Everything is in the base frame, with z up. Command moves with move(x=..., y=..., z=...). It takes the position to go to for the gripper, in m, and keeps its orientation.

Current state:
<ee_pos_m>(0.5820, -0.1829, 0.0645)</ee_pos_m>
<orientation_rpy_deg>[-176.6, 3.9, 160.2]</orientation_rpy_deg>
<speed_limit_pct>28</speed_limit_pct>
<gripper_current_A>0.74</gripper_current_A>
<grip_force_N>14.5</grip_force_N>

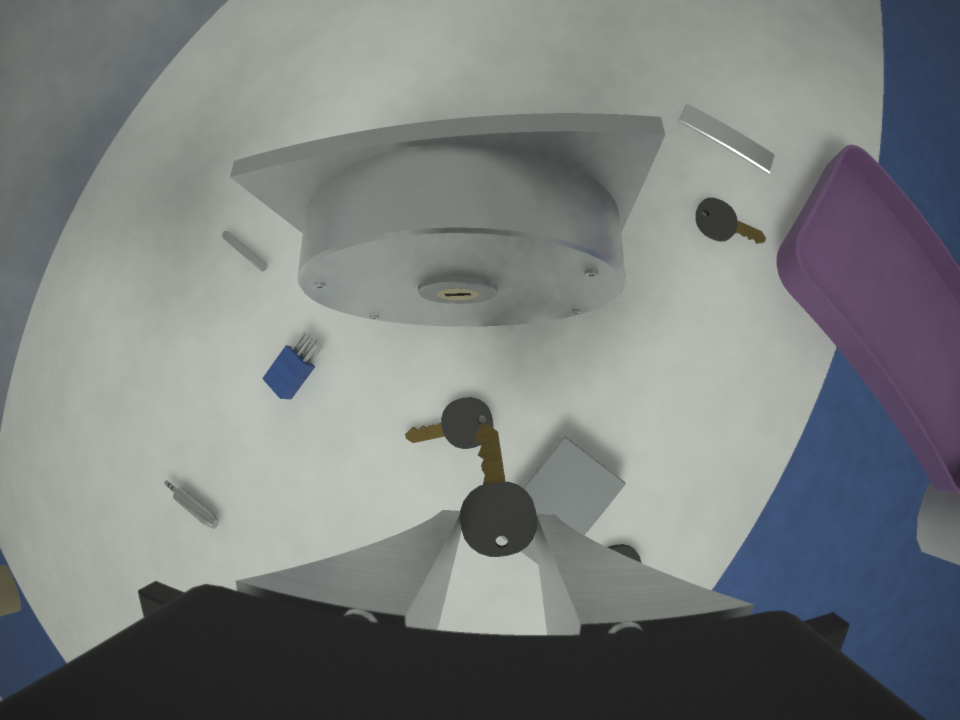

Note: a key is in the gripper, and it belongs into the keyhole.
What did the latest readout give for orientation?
[-176.6, 3.9, 160.2]

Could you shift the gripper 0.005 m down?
move(x=0.5820, y=-0.1829, z=0.0595)
